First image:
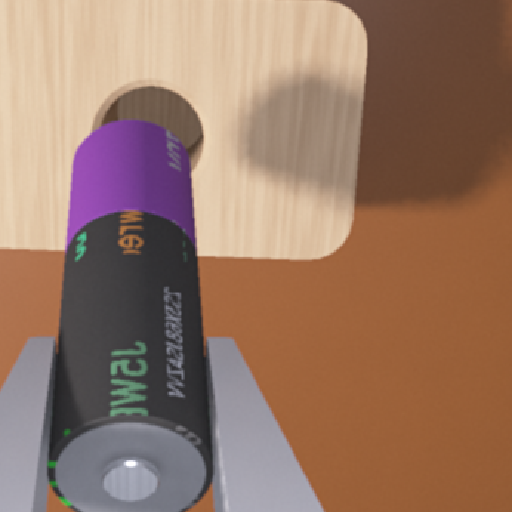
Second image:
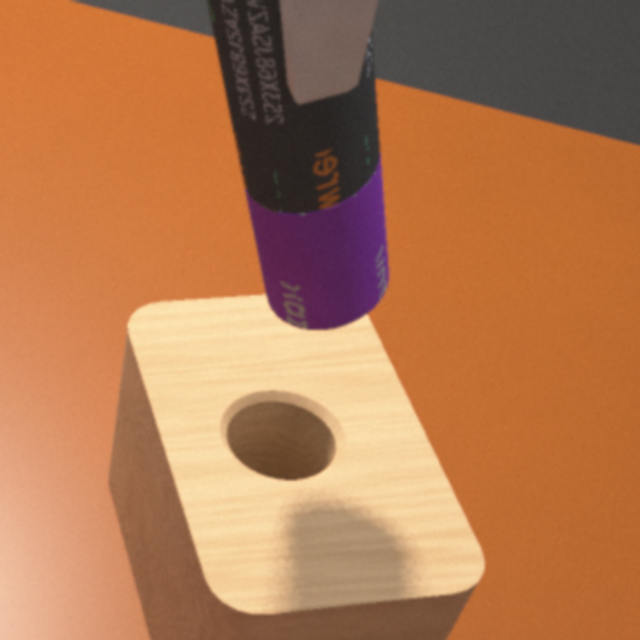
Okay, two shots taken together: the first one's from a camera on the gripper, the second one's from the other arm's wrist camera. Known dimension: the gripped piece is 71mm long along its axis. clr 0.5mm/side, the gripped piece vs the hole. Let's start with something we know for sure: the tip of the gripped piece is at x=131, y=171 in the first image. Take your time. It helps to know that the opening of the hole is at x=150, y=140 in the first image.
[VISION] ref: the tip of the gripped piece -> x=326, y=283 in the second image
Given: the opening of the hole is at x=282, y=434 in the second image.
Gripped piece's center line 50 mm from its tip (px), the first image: x=130, y=366
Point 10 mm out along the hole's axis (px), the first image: x=147, y=149
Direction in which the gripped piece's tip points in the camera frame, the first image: [-0.02, -0.65, 0.76]
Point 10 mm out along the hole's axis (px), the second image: x=294, y=395
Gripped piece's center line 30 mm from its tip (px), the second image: x=308, y=146
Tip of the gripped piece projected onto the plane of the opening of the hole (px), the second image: x=284, y=430
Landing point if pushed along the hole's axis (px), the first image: x=145, y=137

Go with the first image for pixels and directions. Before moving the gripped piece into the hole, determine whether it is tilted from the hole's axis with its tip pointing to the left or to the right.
Left

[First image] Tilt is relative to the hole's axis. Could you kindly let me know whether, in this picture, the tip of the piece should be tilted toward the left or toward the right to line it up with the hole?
The tip should be tilted toward the right.

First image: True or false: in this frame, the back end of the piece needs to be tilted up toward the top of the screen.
True

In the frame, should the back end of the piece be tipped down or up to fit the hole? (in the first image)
up

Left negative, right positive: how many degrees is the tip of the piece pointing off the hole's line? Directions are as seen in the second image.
16°
